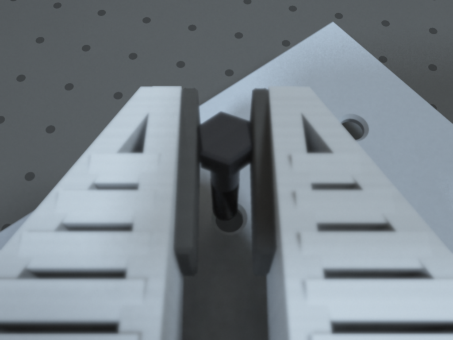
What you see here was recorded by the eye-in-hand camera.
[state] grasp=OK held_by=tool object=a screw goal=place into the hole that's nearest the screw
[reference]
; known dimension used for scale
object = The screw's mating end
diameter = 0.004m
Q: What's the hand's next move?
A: Shift the screw 0.7 mm right. Then push it straight in.

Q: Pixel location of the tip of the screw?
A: [225, 209]

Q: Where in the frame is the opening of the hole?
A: [229, 217]

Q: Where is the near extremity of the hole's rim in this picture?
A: [228, 231]

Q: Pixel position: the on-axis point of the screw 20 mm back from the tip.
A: [225, 144]

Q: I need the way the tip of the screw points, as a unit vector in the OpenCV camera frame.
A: [0.00, 0.46, 0.89]

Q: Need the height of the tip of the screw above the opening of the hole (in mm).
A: 3.0 mm

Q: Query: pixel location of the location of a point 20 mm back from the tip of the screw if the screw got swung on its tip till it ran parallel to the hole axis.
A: [226, 144]

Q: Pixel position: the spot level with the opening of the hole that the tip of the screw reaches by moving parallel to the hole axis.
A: [224, 216]
